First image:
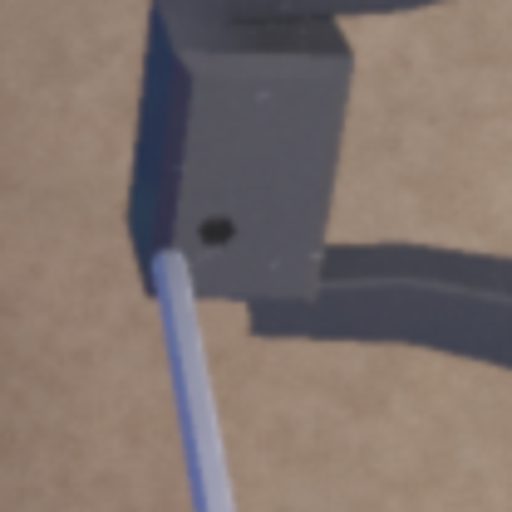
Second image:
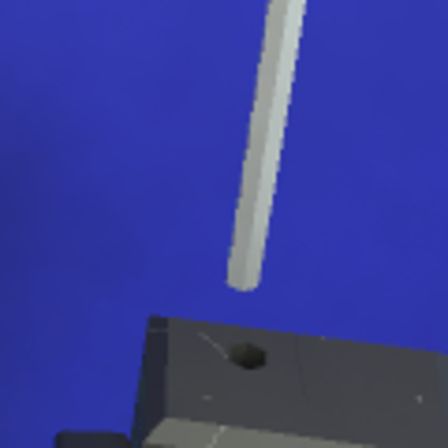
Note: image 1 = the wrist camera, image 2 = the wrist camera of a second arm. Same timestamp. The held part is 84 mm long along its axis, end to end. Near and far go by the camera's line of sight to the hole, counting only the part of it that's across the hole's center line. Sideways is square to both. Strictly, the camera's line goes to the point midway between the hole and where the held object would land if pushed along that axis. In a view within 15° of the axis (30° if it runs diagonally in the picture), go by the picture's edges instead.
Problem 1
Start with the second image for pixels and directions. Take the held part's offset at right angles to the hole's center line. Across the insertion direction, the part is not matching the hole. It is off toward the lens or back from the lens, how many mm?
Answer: Back from the lens, 5.7 mm.
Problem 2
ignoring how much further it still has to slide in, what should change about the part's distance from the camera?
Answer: make it closer
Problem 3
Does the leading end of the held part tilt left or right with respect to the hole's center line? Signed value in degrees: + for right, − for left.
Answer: 1
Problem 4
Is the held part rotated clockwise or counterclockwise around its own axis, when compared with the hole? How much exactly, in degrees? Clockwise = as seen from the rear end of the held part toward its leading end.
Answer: Hard to tell from this view: somewhere between 18° clockwise and 17° counterclockwise. A closer look or another angle would help.
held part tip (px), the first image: (168, 262)
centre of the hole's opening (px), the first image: (216, 231)
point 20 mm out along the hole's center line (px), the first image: (245, 320)
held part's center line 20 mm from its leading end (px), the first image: (186, 357)
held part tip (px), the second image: (241, 282)
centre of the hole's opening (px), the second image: (247, 355)
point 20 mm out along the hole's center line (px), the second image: (277, 211)
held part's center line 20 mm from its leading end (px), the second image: (266, 128)
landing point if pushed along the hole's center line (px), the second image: (234, 317)
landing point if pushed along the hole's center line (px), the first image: (162, 239)
